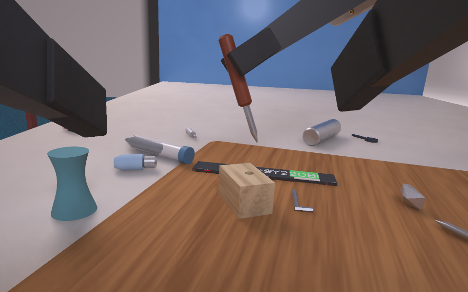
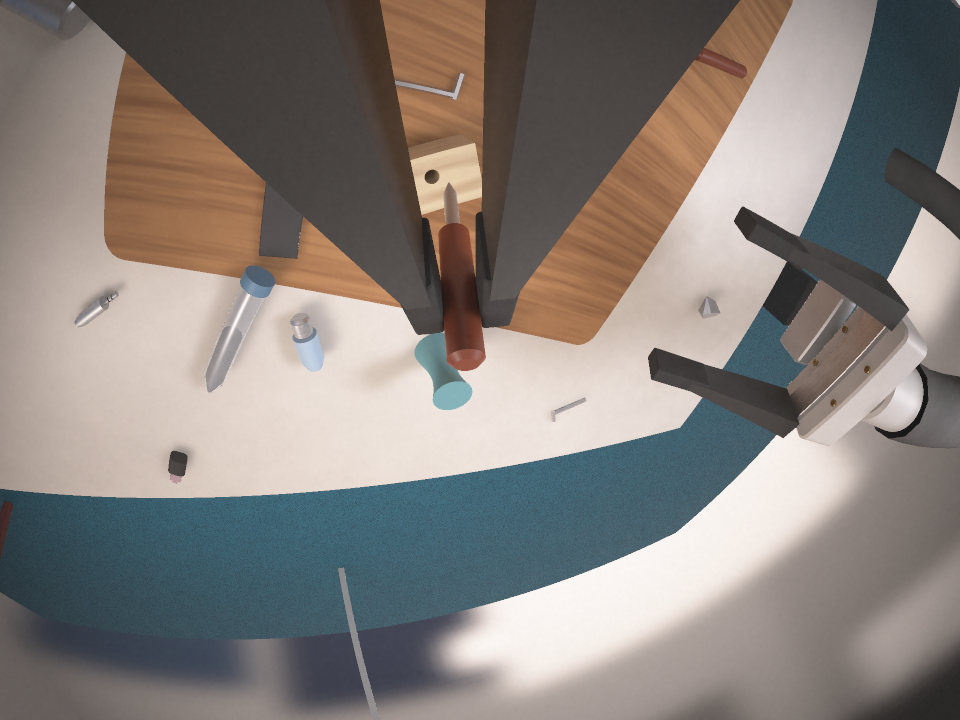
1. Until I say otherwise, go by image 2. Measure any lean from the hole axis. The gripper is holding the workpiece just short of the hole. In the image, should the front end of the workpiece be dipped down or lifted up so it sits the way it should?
down

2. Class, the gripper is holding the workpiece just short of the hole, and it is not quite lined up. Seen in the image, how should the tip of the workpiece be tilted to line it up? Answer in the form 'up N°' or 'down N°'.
down 18°

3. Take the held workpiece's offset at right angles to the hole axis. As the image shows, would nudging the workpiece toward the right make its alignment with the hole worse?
Yes

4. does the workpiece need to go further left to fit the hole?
yes

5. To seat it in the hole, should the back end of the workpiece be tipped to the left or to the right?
right

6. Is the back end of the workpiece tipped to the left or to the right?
left

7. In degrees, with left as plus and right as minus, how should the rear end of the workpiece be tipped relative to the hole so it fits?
-11°

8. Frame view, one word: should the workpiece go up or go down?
down

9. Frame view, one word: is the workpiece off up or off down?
up
